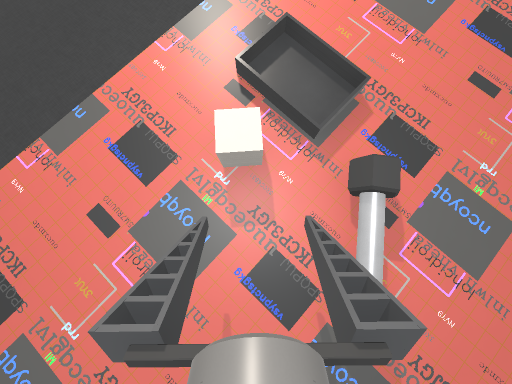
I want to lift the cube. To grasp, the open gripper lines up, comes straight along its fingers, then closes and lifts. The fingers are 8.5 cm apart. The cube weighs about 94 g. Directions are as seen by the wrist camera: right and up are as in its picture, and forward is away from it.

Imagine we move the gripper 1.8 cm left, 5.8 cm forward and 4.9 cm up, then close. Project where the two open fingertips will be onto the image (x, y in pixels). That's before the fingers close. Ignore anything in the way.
[204, 171] and [277, 171]

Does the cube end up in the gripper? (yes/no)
no
